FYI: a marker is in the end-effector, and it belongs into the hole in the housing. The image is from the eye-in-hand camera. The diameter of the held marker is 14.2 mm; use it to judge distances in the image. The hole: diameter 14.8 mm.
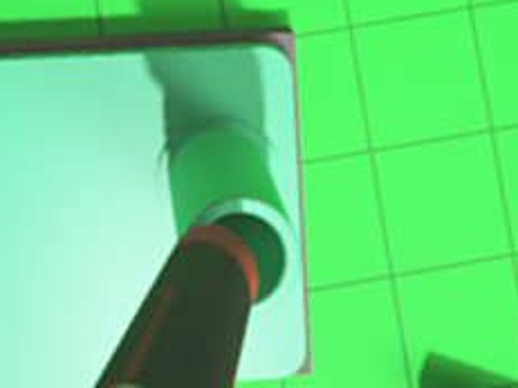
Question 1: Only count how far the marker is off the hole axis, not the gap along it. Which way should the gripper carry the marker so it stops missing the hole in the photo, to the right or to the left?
It should carry it to the right.
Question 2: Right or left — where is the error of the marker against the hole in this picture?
Left
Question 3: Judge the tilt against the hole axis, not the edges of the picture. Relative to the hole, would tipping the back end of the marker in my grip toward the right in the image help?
Yes
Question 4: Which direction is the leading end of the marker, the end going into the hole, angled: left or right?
right
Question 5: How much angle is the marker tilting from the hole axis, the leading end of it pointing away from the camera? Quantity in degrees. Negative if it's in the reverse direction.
18
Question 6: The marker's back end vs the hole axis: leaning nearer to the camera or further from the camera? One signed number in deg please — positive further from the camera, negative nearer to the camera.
-18
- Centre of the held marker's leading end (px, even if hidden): [212, 273]
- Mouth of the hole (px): [240, 259]
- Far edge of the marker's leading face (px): [220, 317]
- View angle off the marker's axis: 17 deg
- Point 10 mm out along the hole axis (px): [250, 297]
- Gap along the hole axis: 3.3 mm
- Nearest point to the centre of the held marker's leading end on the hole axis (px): [243, 271]
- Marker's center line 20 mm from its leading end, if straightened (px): [230, 361]
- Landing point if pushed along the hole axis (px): [209, 261]
